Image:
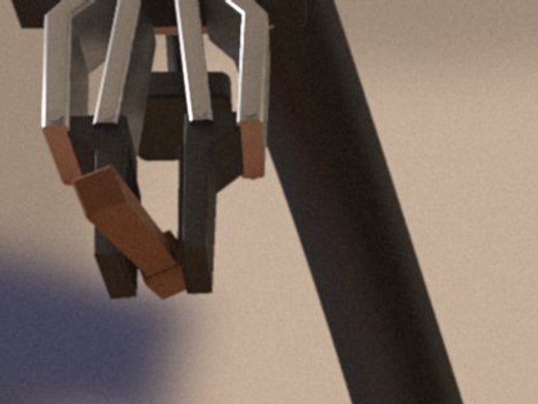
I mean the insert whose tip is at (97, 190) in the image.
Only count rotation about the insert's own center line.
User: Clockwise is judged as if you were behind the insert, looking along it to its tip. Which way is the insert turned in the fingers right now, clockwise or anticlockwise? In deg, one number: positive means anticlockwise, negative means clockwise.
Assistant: -20
